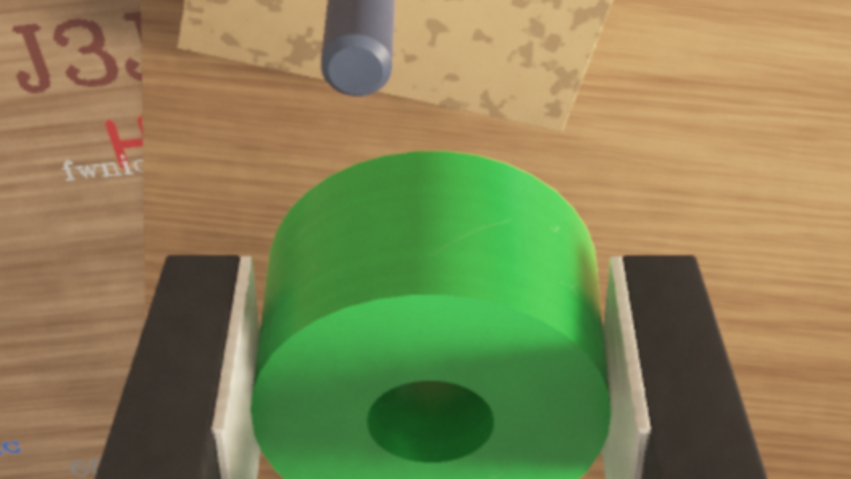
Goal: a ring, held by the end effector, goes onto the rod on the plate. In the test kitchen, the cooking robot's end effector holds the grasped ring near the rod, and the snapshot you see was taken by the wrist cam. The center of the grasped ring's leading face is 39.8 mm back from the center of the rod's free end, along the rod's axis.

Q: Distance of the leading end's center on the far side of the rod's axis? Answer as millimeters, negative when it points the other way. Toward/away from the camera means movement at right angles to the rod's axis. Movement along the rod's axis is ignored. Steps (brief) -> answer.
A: Leading end at (432, 277), rod at (355, 70)
Gap along the axis ≈ 39.8 mm
Pushed straight on, it lands at (433, 83)
Its miss has a component of 9.1 px away from the camera
Scale that way ≈ 6.46 px/mm
Offset = 9.1 / 6.46 = 1.4 mm
So: 1.4
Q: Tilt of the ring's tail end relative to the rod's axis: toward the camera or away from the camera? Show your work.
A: If it were straight, the ring would be seen about 41° from end-on
It's seen about 44° from end-on
Its tail end leans 44 - 41 = 3° away from the camera, so its leading end points toward the camera
So: Away
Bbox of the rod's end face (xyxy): [328, 47, 382, 93]
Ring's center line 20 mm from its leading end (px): (430, 411)
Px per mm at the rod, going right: 7.6
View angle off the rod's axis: 33°
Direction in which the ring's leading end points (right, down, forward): [0.01, -0.74, 0.67]
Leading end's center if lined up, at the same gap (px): (341, 264)
